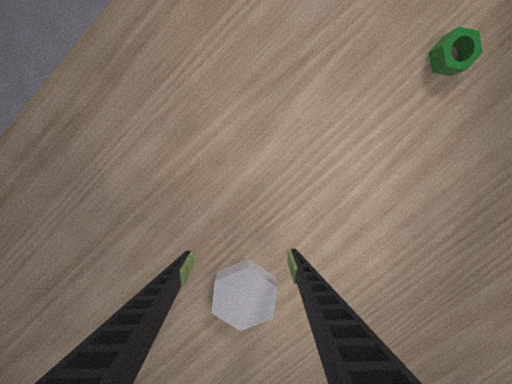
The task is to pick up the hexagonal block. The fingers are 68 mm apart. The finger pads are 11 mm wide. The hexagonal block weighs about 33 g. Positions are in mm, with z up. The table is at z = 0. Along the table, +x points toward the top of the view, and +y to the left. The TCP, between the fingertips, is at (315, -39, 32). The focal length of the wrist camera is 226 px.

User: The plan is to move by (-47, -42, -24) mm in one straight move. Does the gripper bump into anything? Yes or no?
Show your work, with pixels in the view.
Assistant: Path of the gripper's tip: (241, 256) to (290, 292)
Height above the table: 32 mm to 8 mm
After 48 mm, a finger hits the hexagonal block at (237, 289).
Answer: Yes

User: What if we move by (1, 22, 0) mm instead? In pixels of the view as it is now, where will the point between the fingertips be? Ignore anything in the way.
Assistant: (210, 255)

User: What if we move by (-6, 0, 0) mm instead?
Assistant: (241, 263)

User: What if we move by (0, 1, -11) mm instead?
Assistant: (241, 249)

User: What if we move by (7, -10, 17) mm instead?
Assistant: (255, 259)

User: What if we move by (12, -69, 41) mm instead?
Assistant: (362, 270)

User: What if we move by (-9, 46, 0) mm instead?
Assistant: (178, 268)
